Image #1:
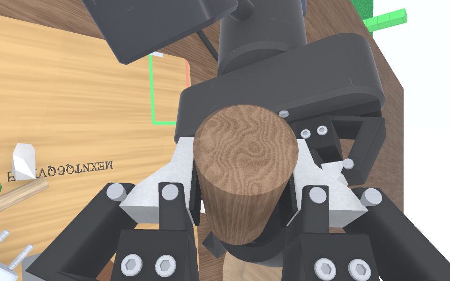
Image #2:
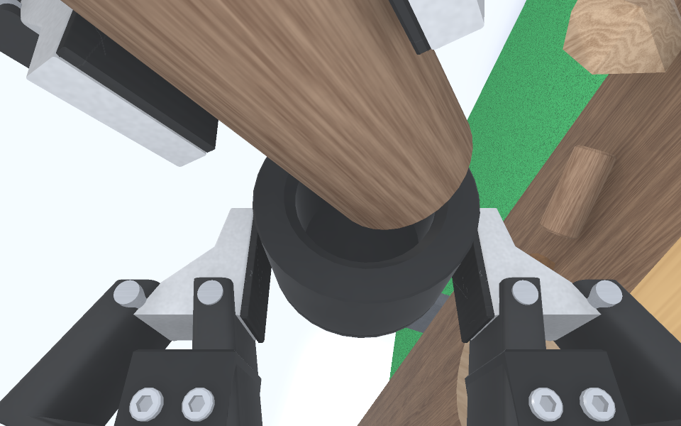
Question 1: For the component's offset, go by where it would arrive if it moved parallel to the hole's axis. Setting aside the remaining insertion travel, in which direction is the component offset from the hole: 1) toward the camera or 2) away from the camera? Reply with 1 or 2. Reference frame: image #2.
2

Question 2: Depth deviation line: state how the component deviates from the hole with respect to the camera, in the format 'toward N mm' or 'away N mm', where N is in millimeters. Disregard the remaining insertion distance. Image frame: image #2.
away 3.3 mm

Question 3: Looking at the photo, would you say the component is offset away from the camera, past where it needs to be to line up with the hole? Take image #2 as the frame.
Yes

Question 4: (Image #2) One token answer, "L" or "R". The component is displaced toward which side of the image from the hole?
R

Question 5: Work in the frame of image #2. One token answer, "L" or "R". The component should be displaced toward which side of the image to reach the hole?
L

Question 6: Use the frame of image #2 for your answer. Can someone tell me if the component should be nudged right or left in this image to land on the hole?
It should be nudged left.

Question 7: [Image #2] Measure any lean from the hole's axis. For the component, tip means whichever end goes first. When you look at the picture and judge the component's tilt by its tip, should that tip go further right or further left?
The tip should go further left.

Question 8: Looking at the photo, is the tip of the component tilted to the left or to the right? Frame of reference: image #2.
To the right.

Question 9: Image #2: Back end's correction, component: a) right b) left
a

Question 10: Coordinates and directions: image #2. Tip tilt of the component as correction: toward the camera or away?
As correction, the tip should be tilted 9° toward the camera.
